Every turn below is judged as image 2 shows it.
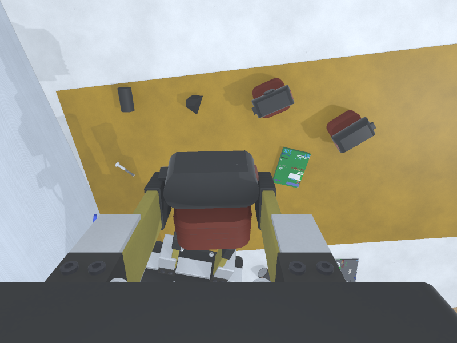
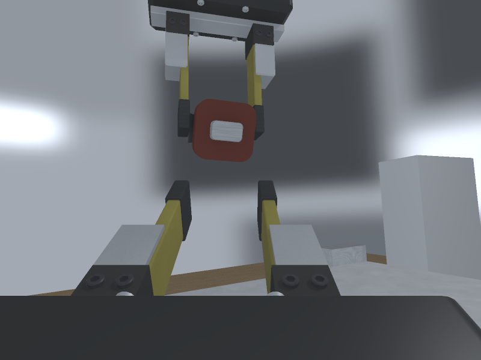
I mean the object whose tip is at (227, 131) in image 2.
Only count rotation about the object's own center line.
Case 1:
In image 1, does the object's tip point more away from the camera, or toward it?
away
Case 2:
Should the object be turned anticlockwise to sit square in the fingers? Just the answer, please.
yes
